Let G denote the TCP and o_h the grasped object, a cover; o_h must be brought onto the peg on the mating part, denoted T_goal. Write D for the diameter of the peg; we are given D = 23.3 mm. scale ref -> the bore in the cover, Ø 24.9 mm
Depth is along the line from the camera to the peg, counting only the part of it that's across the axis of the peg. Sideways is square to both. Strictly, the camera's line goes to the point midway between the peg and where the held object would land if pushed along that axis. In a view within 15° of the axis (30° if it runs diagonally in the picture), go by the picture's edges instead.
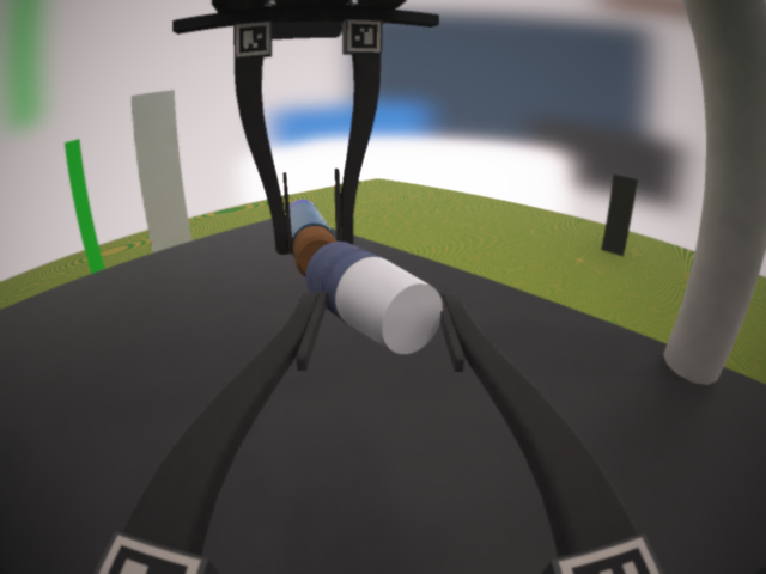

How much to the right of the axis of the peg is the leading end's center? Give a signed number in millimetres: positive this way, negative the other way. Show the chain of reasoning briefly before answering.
Leading end at [336, 274], peg at [319, 259]
Gap along the axis ≈ 23.9 mm
Pushed straight on, it lands at [328, 258]
Its miss has a component of 8.7 px right
Scale that way ≈ 2.09 px/mm
Offset = 8.7 / 2.09 = 4.2 mm
Answer: 4.2
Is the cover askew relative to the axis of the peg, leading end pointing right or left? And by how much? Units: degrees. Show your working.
Leading end at [336, 274]
50 mm back along its center line: [406, 315]
If it were straight, that would be at [363, 327]
The difference has a component of 45.5 px right
At about 3.29 px/mm, that's 45.5 / 3.29 = 13.8 mm
Its tail end leans asin(13.8 / 50) = 16° that way, so its leading end points left
Answer: 16° left
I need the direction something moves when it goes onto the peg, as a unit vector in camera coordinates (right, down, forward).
[-0.27, -0.35, 0.90]
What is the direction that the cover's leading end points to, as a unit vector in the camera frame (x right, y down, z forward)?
[-0.54, -0.29, 0.79]
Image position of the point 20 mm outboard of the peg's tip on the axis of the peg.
[324, 272]
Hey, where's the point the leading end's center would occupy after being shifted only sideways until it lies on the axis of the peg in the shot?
[325, 275]
